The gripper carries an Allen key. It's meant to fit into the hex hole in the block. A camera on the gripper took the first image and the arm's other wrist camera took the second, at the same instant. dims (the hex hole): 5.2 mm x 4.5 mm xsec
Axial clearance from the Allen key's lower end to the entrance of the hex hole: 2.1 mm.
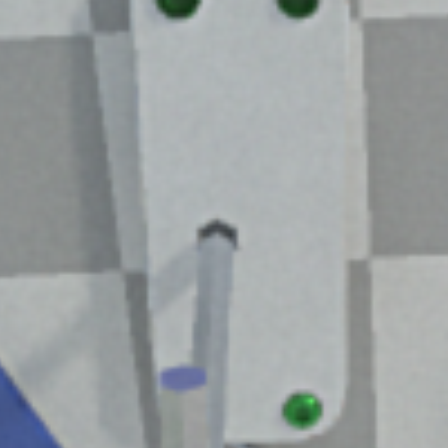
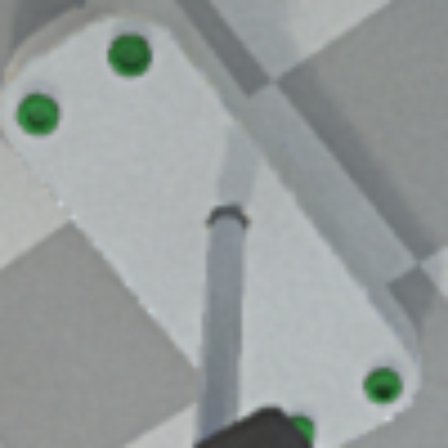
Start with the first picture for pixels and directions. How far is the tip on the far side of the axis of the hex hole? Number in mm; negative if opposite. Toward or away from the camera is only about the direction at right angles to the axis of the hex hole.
0.1
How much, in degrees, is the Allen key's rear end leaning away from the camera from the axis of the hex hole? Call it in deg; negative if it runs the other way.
0
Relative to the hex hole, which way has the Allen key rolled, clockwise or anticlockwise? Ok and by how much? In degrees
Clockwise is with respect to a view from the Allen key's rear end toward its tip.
Hard to tell from this view: somewhere between 18° clockwise and 13° anticlockwise. A closer look or another angle would help.
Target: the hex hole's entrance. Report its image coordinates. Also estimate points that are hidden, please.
[216, 240]
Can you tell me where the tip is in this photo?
[217, 249]
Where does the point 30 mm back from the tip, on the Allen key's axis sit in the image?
[208, 386]
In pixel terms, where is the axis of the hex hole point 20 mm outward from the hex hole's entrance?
[211, 326]
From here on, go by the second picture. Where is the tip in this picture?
[227, 231]
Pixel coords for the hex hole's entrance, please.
[228, 222]
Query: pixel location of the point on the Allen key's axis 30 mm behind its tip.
[219, 370]
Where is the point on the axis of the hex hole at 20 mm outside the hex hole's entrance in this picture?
[223, 310]
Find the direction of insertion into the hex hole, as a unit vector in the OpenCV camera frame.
[-0.01, -0.58, 0.81]
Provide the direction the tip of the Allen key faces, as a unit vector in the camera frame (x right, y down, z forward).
[-0.01, -0.58, 0.81]
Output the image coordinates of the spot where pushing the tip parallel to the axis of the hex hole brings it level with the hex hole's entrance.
[227, 222]
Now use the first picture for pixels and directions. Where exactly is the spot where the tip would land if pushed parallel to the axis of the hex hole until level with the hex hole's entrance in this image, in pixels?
[217, 240]
